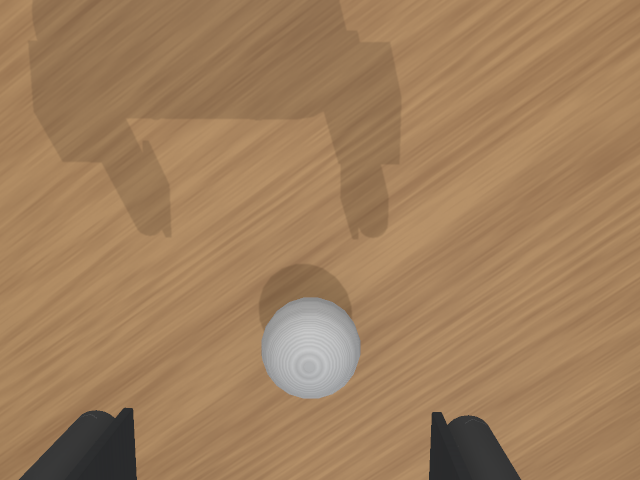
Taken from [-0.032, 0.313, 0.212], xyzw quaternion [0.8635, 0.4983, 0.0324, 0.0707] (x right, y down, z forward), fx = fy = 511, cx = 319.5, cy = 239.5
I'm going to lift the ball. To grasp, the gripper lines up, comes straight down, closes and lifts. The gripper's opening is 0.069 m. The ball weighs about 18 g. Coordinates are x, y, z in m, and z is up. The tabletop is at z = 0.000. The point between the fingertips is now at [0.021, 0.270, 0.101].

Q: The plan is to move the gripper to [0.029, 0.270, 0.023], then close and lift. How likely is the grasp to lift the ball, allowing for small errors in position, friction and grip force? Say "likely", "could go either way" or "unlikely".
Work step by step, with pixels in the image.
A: Open fingertips: [220, 353] and [398, 355]
Their height above the table: 0.023 m
Way in: clear.
The fingers overlap it by 0.016 m from their tips.
Width at the pads: 0.037 m
Once gripped, the pads press on it about 10° from head-on.
Weight: about 18 g
Center of mass: [310, 347], 0.002 m horizontally from the middle of where it's gripped
The pads can hold that.
Answer: likely
